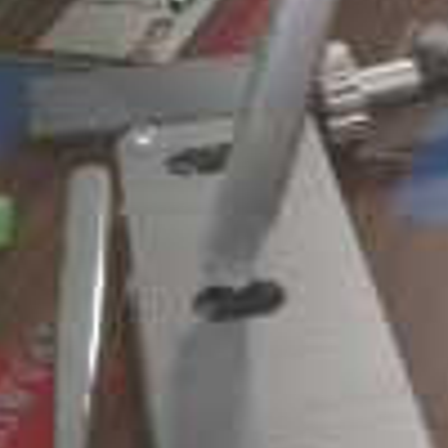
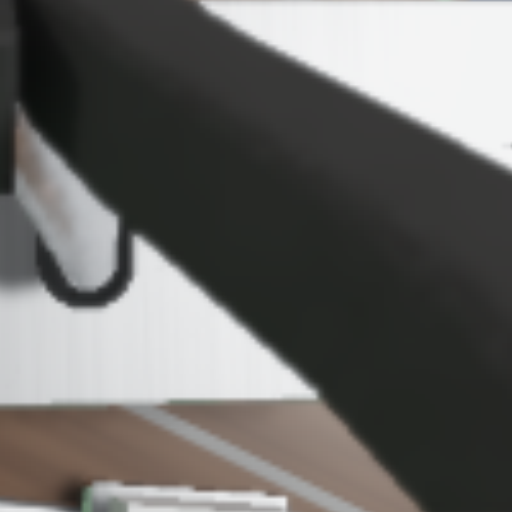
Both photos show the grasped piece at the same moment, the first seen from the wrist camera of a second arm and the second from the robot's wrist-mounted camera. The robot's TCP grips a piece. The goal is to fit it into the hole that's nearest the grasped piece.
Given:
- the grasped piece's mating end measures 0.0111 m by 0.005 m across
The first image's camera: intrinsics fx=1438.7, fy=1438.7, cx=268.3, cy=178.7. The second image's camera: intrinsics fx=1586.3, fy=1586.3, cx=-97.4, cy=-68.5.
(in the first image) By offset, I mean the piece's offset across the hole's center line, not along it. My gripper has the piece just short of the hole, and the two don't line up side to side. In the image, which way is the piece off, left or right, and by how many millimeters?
Left, 2.2 mm
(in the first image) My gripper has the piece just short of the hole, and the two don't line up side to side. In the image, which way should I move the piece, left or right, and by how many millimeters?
Right, 2.2 mm
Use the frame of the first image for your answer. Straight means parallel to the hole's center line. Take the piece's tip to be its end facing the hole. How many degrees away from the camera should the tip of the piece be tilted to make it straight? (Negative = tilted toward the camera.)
26.5°
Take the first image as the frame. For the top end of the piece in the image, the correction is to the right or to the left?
left
